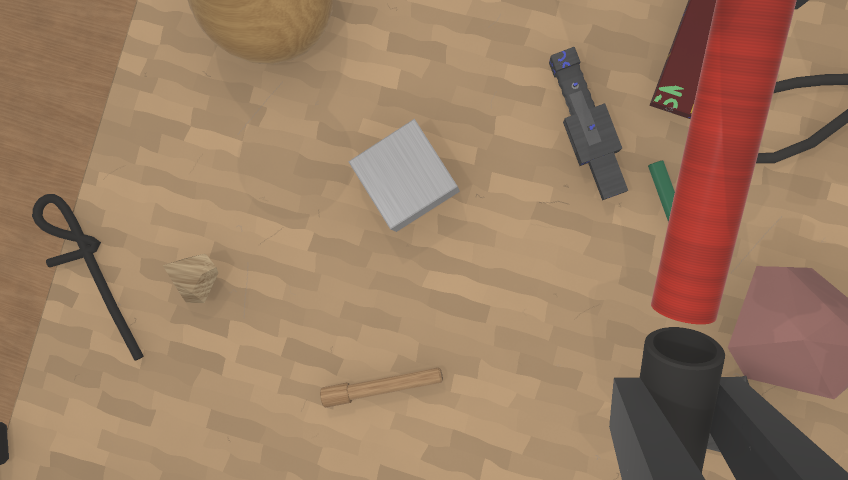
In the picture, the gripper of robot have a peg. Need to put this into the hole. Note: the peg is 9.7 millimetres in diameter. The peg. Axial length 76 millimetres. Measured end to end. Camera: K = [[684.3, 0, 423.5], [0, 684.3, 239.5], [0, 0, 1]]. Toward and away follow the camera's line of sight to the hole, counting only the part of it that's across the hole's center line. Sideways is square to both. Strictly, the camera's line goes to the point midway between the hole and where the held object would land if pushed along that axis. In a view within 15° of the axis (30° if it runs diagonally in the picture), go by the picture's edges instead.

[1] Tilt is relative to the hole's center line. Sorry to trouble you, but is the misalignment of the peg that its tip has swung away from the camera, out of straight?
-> No
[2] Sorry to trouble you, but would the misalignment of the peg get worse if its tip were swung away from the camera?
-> No
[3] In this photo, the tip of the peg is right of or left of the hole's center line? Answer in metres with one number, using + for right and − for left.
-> -0.0011
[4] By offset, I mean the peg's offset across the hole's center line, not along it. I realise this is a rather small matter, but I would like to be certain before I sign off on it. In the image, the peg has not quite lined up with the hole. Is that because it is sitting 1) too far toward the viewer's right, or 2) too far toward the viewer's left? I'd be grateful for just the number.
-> 2
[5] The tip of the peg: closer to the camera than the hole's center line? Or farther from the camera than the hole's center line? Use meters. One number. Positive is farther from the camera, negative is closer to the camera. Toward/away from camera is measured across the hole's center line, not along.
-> -0.0042
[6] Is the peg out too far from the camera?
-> No
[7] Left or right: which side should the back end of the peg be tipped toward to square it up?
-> Left
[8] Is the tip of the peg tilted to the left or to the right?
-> The tip is tilted to the left.
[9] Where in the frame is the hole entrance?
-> [684, 345]
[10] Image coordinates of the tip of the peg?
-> [683, 310]
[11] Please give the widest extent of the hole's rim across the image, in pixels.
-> 65
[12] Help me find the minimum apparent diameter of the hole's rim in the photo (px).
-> 31
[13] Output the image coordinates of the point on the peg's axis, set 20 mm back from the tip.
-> [712, 185]
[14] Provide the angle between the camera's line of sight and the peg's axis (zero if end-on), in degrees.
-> 69
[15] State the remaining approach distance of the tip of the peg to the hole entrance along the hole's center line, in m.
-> 0.0088 m
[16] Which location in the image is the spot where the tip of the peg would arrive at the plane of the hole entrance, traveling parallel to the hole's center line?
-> [675, 358]
